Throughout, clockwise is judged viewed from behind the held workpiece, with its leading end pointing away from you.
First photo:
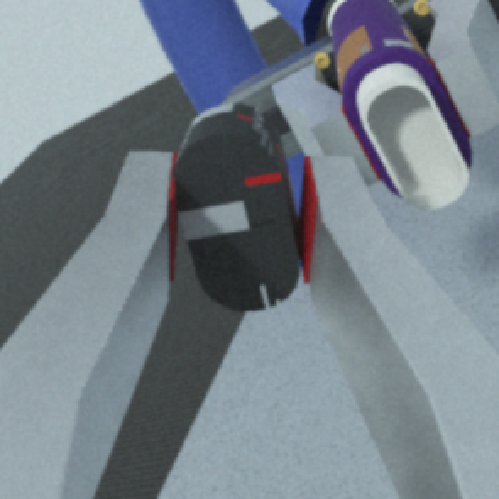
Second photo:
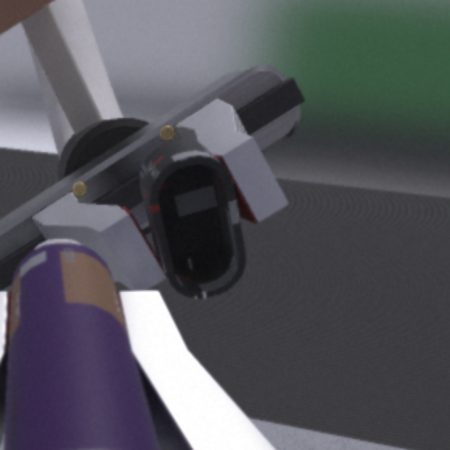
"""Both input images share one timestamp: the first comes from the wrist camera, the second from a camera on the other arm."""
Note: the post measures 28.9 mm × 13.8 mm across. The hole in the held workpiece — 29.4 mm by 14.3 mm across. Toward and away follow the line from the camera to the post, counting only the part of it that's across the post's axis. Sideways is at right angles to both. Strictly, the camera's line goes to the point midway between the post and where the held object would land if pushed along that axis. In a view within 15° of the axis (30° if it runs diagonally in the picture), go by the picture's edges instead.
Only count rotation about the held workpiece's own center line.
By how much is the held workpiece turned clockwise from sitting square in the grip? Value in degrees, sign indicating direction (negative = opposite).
-15
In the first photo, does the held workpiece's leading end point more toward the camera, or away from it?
Away
